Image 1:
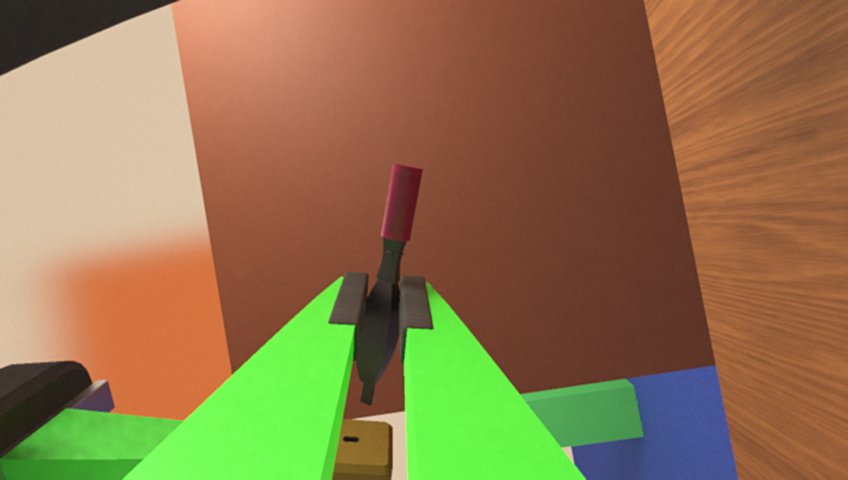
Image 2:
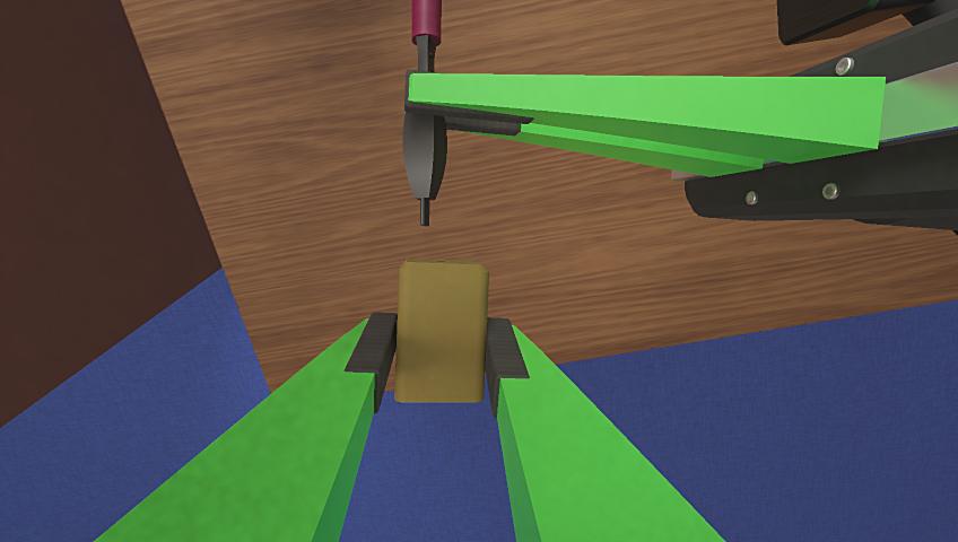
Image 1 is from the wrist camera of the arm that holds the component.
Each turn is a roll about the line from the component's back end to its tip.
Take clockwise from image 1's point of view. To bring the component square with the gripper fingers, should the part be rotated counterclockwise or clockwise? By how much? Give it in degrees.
counterclockwise, 26°
